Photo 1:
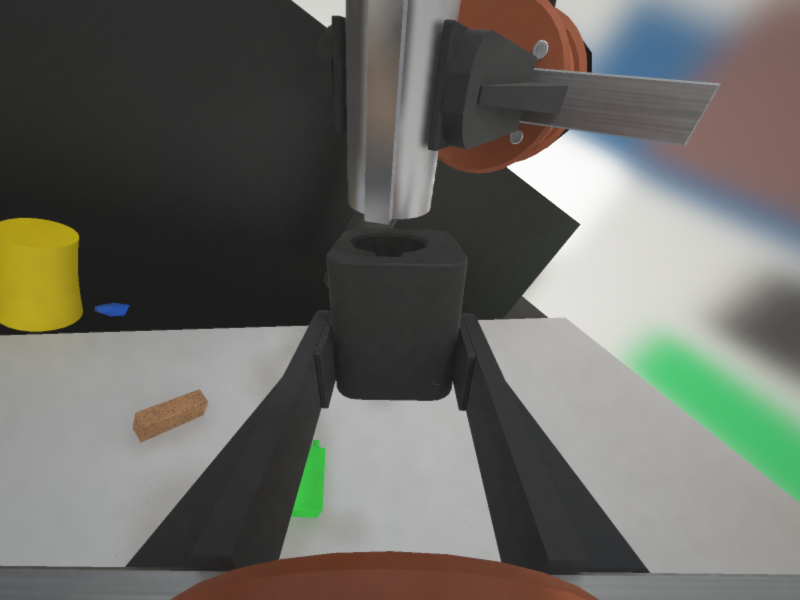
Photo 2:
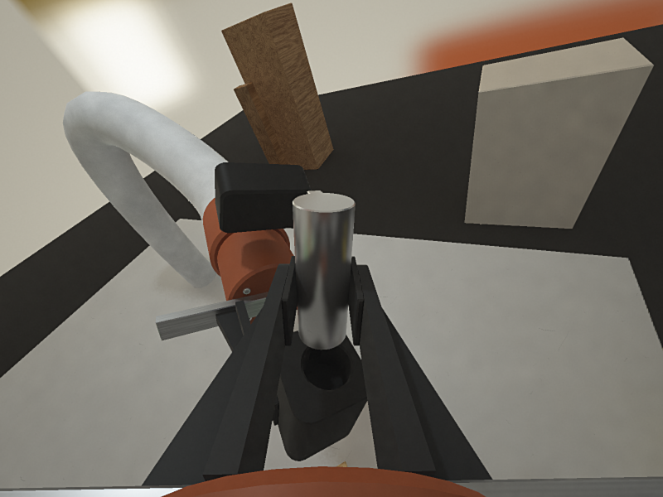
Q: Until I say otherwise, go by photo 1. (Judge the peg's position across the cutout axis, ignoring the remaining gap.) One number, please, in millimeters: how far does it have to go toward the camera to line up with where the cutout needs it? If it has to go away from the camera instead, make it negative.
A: -8.8 mm

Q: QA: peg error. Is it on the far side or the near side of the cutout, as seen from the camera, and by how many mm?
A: Near side, 8.8 mm

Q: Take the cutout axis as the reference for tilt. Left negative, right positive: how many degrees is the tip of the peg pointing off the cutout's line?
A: -3.2°

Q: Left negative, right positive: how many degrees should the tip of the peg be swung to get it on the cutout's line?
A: 3.2°

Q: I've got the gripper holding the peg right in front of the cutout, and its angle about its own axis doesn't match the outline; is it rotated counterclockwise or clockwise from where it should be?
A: It's rotated 10.0° clockwise from where it should be.

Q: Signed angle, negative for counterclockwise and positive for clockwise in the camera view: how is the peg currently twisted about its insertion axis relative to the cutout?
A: 10.0°

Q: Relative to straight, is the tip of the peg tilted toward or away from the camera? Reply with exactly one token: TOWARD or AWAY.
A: AWAY
